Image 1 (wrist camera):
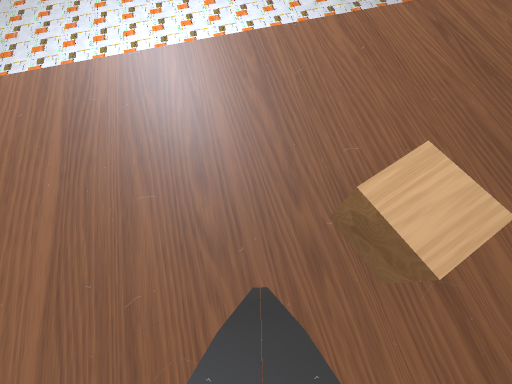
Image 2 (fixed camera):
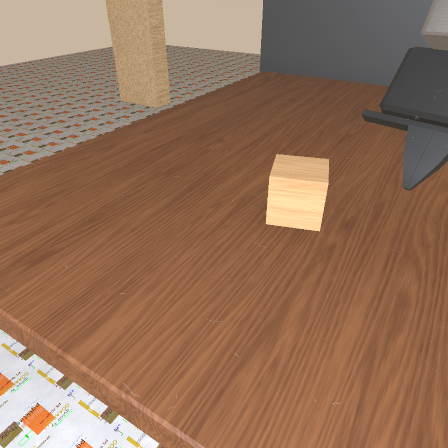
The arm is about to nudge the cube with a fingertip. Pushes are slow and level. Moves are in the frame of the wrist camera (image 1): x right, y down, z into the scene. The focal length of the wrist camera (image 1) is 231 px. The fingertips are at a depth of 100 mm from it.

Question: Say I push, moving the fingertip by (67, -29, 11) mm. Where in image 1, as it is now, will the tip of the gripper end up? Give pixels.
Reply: (398, 219)

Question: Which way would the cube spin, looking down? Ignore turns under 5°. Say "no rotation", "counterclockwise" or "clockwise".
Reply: no rotation

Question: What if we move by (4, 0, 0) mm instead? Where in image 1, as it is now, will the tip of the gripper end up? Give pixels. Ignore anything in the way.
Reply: (269, 290)

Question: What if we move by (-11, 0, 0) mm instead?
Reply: (235, 290)

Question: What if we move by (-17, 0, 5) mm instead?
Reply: (223, 285)

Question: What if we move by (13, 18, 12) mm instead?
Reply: (286, 316)

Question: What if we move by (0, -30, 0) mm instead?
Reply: (260, 220)

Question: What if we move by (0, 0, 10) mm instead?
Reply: (259, 281)

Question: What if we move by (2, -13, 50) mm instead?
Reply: (261, 237)
